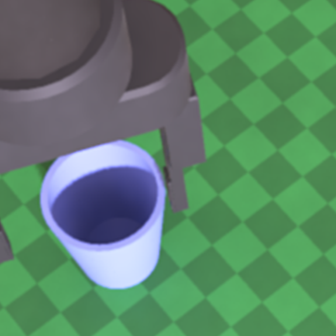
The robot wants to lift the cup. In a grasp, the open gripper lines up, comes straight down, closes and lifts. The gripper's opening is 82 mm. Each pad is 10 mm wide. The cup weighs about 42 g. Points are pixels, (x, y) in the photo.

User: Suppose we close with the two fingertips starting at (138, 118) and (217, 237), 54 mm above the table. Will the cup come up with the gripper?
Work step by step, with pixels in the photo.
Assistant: Way in: clear.
Between the pads: nothing. They close 4 mm to the side of it.
Answer: No.
